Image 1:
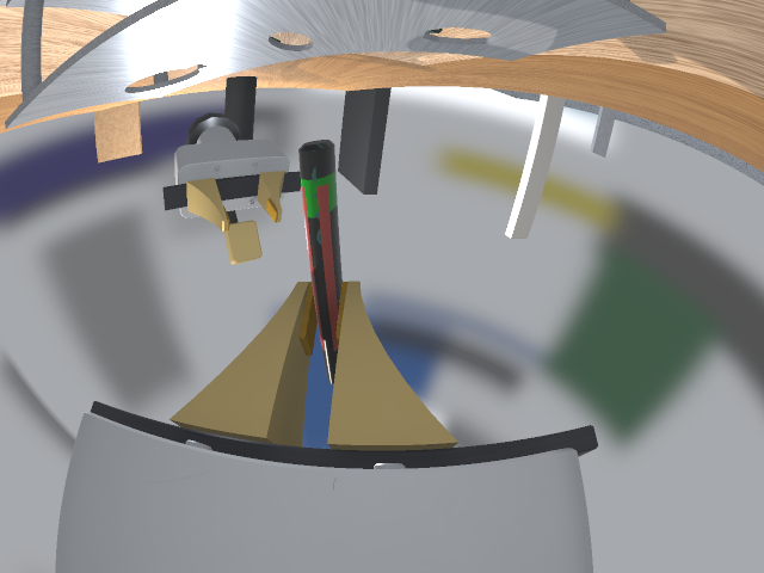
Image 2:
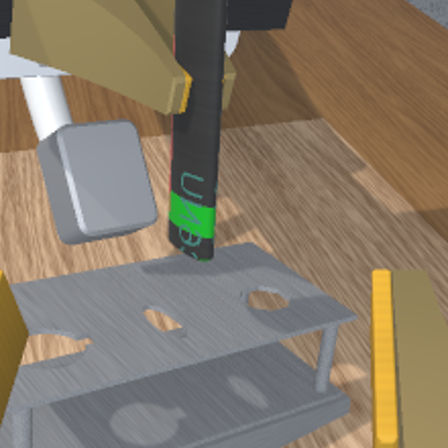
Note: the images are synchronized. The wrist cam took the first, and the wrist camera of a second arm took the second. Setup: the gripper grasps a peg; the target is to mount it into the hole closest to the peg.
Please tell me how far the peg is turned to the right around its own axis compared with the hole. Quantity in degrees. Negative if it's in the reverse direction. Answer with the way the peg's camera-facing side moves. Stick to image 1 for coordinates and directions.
0
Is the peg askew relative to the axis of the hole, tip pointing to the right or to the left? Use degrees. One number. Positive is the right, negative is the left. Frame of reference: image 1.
2
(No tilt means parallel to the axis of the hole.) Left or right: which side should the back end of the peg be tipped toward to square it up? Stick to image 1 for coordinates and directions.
Right
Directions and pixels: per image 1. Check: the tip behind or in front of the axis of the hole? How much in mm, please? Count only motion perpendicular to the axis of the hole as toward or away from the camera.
Behind, 4.2 mm
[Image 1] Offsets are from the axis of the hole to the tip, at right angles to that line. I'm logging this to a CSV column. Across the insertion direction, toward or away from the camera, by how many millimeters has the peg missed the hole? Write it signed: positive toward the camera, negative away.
-4.2
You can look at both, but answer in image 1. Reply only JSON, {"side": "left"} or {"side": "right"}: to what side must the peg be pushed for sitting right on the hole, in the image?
{"side": "left"}
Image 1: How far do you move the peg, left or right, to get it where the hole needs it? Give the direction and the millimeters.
4.1 mm left
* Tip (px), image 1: (317, 141)
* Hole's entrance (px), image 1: (292, 42)
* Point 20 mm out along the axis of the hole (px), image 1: (298, 124)
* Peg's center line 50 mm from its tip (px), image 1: (331, 310)
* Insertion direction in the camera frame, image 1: [-0.03, -0.84, -0.55]
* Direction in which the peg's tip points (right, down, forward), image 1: [0.00, -0.86, -0.52]
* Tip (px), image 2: (190, 249)
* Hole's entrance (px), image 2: (165, 320)
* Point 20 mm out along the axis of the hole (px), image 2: (170, 260)
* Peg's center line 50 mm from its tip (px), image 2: (197, 73)
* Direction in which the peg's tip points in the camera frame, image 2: [-0.11, 0.89, 0.43]
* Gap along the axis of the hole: 25.1 mm
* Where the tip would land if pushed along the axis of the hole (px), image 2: (182, 326)
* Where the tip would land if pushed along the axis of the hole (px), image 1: (310, 44)
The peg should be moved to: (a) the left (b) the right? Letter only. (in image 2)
a
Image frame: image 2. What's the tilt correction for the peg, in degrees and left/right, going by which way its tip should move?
3° left
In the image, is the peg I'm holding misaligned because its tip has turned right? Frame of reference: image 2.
Yes
